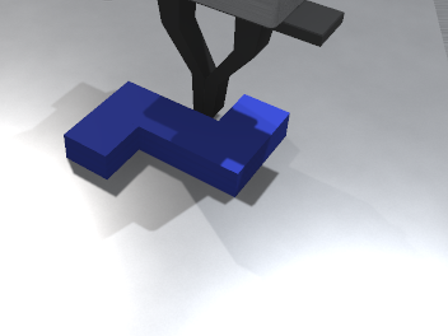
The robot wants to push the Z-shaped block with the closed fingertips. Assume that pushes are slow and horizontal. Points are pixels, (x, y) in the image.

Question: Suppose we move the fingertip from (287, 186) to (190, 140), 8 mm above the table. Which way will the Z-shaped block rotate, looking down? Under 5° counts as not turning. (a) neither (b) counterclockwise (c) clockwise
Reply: a

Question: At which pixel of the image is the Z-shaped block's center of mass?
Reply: (178, 135)

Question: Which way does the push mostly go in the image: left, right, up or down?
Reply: left
